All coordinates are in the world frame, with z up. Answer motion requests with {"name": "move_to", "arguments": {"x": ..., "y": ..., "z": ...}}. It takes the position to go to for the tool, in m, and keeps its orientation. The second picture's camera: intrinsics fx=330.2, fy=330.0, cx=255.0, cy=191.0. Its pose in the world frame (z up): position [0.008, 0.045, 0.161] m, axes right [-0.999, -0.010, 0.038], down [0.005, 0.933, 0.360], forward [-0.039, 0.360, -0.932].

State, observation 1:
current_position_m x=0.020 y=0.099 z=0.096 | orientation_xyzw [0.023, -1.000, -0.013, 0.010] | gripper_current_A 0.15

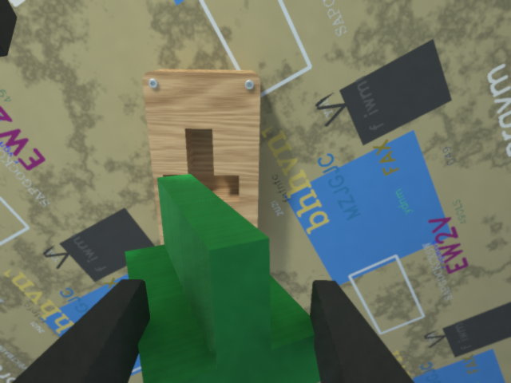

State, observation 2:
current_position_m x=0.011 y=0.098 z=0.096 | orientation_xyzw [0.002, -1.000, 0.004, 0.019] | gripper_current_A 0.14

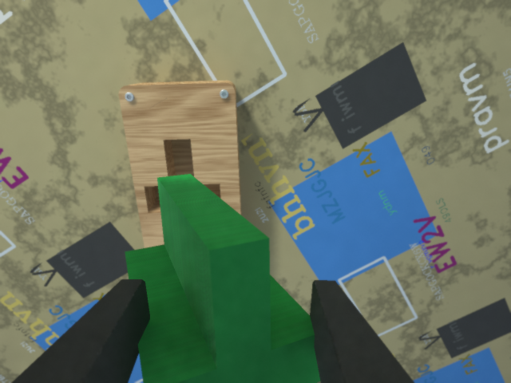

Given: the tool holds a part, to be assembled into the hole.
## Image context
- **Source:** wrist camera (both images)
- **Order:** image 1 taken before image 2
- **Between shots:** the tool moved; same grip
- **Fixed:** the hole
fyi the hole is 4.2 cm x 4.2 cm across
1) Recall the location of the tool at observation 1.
x=0.020 y=0.099 z=0.096
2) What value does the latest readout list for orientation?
[0.002, -1.000, 0.004, 0.019]
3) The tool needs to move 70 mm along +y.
{"name": "move_to", "arguments": {"x": 0.011, "y": 0.168, "z": 0.096}}
